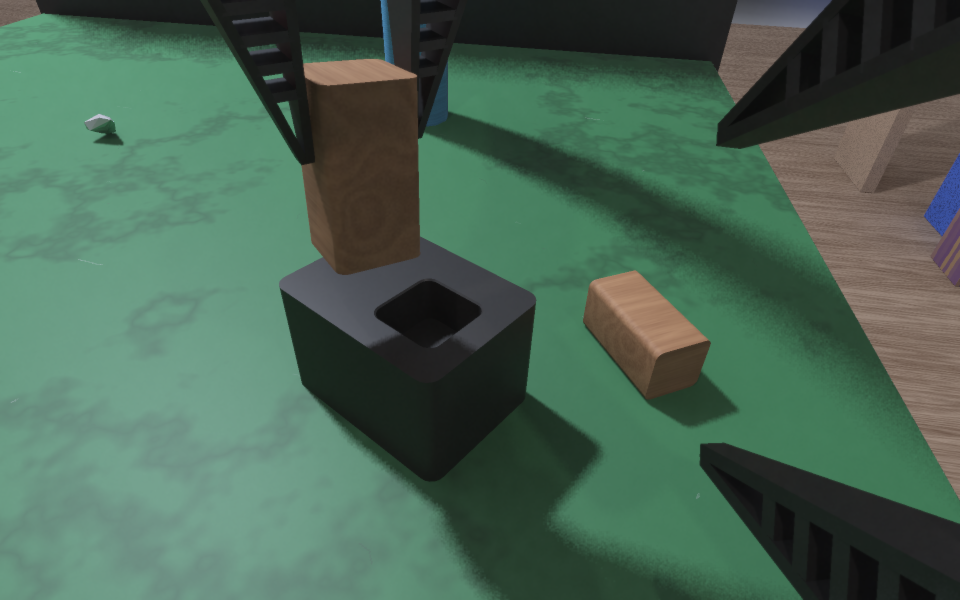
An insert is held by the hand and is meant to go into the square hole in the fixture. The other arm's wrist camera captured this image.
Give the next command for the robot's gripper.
Tilt the insert's top 6° to the near side, pivoting on its leading end. Roll it 18° counterclockwise, as seen from its top. Move the insert 17.9 mm right and 4.7 mm to the far side. Then guide it straight in.
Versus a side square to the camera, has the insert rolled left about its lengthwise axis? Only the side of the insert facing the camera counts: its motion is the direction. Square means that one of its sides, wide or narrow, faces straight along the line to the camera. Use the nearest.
no
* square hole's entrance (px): (429, 310)
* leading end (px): (365, 247)
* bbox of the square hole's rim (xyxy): [370, 276, 487, 350]
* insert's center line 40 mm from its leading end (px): (354, 104)
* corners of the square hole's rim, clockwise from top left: (370, 312), (428, 276), (487, 308), (430, 350)
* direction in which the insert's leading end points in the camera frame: [-0.04, 0.84, 0.54]
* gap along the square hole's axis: 29.0 mm
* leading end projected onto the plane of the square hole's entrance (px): (373, 324)
